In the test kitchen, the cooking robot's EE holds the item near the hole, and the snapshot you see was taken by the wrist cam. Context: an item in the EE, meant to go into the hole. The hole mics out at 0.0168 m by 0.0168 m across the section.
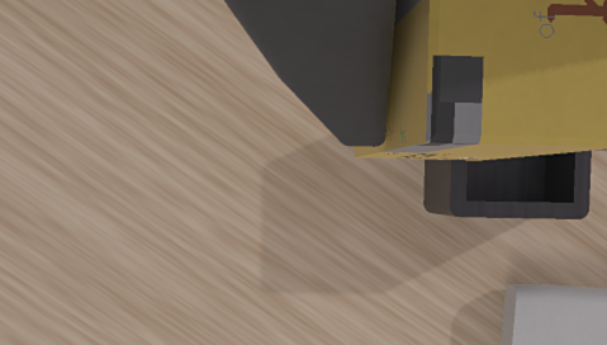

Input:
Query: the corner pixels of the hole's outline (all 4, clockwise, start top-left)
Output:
x=469, y=89, x=577, y=92, x=573, y=203, x=466, y=200
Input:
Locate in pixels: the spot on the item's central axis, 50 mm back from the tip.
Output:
x=518, y=47
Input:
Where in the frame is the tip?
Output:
x=418, y=95
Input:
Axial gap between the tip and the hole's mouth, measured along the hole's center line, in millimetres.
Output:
Can't tell exactly from nearly end-on: about 30 to 49 mm. A look from the side would help.
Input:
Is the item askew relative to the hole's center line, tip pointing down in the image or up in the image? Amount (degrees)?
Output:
Up, 0.2°
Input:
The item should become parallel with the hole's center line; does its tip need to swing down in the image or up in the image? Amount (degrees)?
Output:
Down, 0.2°
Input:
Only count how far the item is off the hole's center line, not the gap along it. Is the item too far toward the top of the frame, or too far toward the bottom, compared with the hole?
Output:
Too far toward the top
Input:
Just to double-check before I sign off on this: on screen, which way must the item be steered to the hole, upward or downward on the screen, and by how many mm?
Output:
Downward, 4.4 mm
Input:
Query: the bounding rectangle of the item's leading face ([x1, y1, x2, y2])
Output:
[359, 35, 476, 155]
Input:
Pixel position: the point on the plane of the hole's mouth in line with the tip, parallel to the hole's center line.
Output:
x=376, y=117
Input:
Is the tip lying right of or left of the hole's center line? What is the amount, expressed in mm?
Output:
Left, 22.4 mm
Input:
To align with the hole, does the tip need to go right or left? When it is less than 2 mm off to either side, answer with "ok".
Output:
Right
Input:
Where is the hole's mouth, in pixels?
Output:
x=522, y=146
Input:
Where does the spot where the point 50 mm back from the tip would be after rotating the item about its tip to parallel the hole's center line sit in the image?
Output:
x=517, y=45
